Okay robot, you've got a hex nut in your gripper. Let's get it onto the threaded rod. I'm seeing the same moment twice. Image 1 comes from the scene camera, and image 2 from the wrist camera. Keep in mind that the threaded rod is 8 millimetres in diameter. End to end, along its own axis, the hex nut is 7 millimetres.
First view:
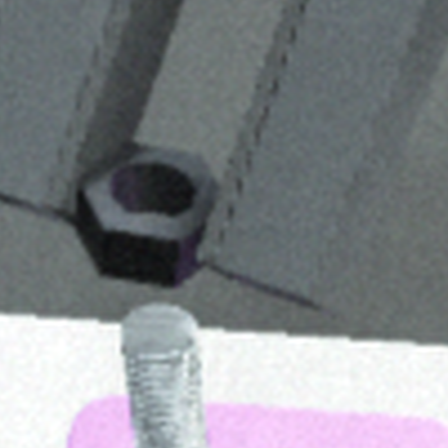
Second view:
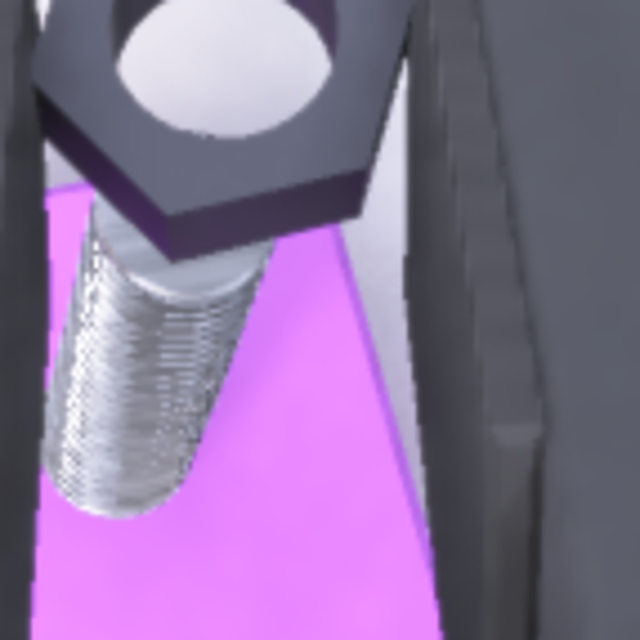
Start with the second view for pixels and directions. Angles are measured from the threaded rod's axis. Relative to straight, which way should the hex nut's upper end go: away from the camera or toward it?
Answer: Its upper end should go away from the camera.
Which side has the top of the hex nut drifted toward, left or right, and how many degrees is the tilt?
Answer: Left, 5°
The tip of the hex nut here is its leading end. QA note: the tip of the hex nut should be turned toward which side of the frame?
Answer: Left
